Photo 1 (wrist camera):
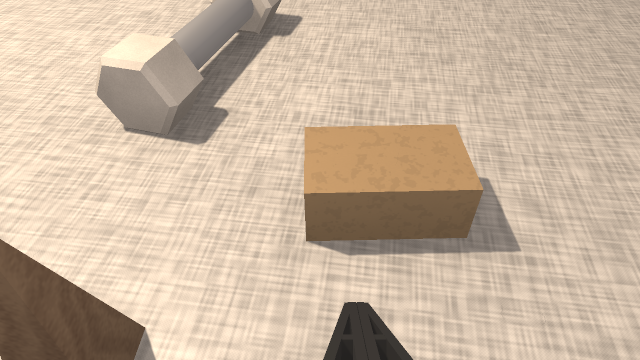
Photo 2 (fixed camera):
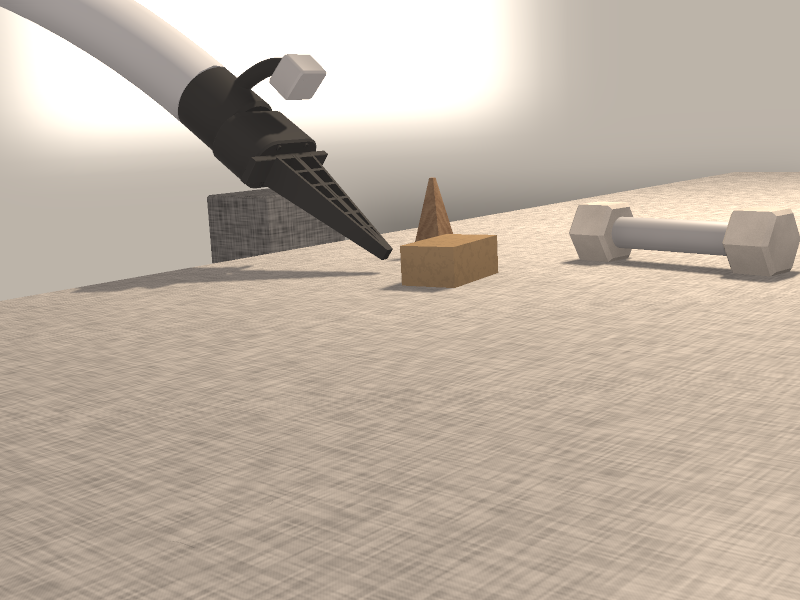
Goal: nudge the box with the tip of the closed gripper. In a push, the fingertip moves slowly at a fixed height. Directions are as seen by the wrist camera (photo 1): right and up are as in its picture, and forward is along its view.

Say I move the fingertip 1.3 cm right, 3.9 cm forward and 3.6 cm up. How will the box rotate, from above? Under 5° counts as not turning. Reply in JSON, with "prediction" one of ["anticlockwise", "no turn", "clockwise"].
{"prediction": "no turn"}
